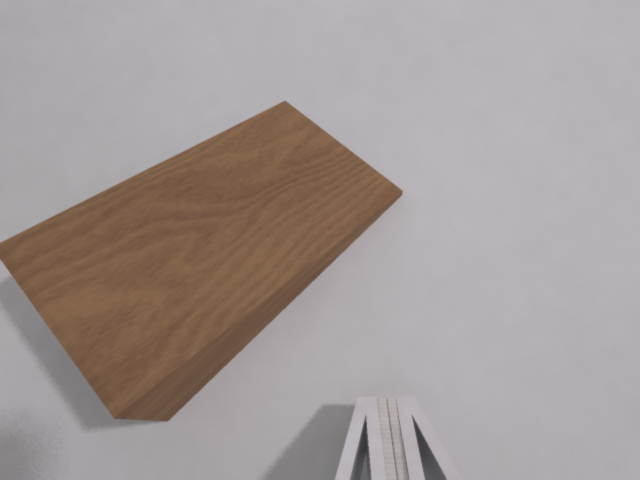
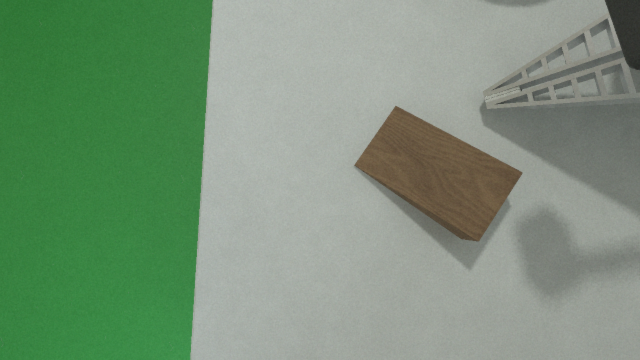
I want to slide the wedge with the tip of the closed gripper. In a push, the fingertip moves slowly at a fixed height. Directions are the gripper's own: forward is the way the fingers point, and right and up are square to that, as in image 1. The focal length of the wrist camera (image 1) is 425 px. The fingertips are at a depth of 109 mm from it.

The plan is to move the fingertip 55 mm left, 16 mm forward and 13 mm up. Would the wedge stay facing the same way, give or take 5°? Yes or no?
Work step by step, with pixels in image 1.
The push goes from (385, 415) to (184, 338).
In image 1, it goes mostly left.
The center of mass is at (194, 254). Projected to the push's height, it's at (196, 258).
The push's line passes below the center of mass.
Pushing left, below the center of mass, turns it clockwise.
Answer: No
